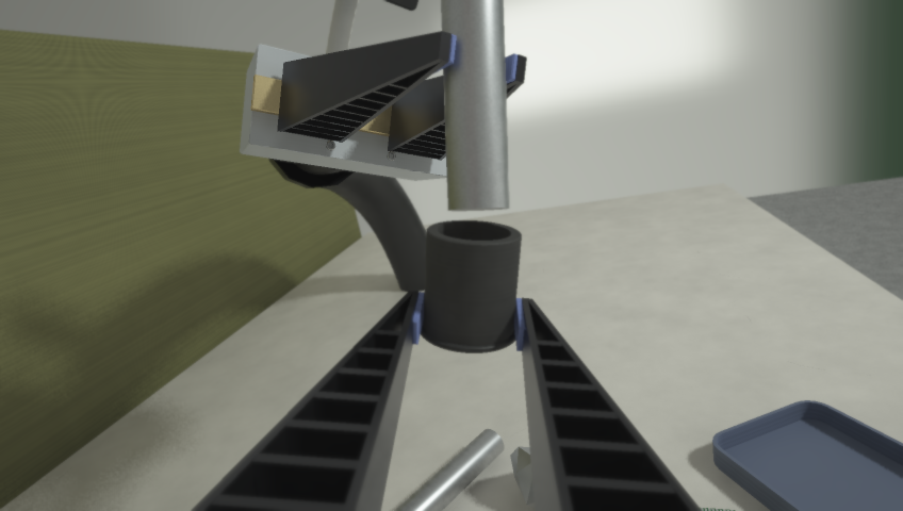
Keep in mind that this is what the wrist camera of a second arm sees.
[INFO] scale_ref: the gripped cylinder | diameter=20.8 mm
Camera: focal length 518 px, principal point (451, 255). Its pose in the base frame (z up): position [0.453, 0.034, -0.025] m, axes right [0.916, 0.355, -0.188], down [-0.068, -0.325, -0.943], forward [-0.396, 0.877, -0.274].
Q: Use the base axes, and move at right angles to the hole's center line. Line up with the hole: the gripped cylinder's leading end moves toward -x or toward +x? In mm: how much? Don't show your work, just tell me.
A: +x, 3 mm

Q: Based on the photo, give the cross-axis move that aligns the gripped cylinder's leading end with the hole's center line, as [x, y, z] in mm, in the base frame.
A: [3.2, -13.4, 0.3]
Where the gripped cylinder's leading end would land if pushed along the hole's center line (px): (478, 221)

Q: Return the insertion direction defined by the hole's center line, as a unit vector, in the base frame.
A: [-0.22, -0.07, -0.97]
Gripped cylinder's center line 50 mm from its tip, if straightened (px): (488, 50)

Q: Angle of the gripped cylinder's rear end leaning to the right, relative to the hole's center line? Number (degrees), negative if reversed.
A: -5
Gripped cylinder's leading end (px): (478, 209)

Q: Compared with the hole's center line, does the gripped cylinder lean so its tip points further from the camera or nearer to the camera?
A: Nearer

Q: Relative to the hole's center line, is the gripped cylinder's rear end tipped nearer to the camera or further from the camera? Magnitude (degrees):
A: Further, 14°
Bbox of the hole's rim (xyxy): [437, 222, 511, 240]

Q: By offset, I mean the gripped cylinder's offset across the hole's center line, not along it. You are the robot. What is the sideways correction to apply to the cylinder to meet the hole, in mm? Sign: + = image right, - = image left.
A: -1 mm
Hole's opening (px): (474, 230)
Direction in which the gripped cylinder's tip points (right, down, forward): [0.03, 1.00, 0.05]

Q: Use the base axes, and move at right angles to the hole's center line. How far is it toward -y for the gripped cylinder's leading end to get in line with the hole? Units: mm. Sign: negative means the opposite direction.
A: 13
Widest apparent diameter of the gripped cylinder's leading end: 61 px
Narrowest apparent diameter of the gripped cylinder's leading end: 3 px

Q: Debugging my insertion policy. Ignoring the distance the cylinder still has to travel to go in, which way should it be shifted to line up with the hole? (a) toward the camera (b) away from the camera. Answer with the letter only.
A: a

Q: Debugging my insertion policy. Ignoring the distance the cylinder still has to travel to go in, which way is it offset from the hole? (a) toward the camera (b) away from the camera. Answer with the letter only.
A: b
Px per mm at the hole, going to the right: 3.2
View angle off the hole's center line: 76°
